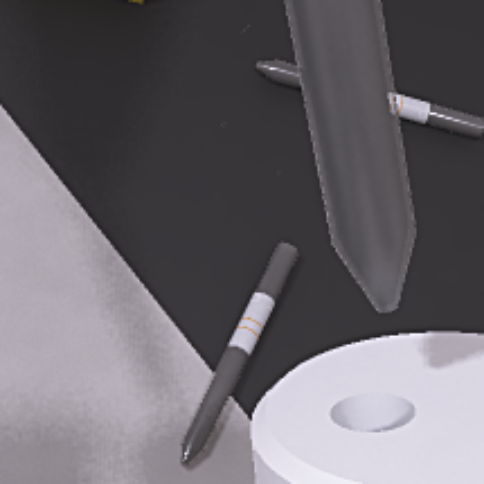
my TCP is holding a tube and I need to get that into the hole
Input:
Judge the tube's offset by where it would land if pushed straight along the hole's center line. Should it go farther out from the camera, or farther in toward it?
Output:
Farther in toward the camera, 3.6 mm.
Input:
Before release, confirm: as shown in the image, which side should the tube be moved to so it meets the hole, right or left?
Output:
Left
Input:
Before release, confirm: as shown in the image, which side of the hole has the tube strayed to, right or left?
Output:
Right
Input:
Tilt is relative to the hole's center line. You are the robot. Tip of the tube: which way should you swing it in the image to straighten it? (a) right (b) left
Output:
b
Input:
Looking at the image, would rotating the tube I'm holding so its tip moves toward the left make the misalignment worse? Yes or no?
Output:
No
